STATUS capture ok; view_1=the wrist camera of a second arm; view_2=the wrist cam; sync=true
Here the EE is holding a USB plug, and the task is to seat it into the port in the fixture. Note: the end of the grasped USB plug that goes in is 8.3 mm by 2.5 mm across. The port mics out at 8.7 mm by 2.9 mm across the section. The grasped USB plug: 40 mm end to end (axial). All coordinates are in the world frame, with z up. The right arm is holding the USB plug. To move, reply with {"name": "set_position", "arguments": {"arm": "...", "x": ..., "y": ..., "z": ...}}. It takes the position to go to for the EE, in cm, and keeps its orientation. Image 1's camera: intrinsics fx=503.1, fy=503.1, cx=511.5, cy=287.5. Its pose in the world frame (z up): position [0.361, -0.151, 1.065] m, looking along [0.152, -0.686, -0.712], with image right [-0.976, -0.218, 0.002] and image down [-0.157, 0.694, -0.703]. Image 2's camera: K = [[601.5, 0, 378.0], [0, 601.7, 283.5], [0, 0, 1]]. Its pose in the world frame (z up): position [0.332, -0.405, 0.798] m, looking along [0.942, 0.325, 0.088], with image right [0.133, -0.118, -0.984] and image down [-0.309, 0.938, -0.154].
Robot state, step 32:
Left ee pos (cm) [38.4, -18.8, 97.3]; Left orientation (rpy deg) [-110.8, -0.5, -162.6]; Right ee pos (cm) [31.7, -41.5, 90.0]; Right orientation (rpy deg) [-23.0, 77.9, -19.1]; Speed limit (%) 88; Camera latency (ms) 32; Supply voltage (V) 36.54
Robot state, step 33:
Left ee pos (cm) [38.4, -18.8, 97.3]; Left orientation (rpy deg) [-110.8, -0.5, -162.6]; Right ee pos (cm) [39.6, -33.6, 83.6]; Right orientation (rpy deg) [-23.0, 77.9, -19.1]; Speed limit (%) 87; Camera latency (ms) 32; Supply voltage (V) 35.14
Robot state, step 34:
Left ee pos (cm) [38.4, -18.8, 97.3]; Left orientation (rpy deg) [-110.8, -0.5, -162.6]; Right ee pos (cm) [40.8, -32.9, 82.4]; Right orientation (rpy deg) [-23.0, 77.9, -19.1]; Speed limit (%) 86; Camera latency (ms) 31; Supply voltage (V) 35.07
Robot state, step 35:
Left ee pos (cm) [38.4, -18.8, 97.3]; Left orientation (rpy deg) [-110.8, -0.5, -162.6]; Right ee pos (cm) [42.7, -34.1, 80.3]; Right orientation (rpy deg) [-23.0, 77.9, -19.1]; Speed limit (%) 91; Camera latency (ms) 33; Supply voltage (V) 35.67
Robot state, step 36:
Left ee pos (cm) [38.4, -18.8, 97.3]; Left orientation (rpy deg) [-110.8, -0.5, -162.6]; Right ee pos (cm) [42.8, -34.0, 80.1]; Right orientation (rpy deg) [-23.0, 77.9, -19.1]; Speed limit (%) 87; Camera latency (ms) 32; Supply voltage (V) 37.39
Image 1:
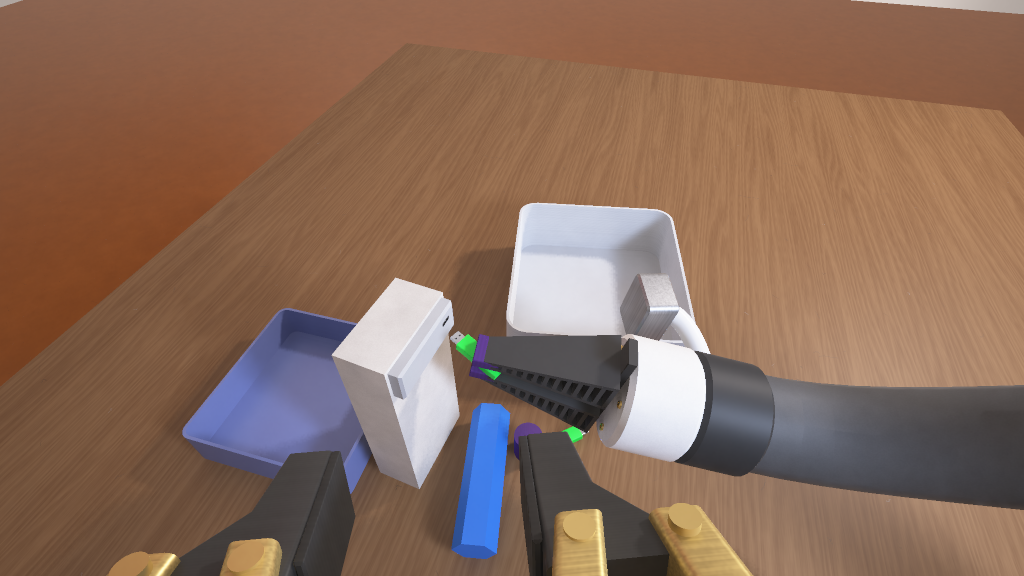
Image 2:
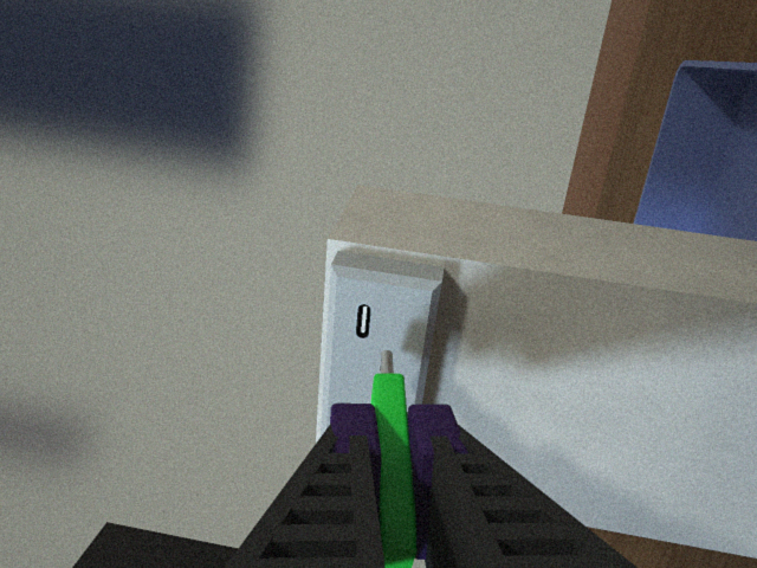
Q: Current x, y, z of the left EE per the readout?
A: [38.4, -18.8, 97.3]
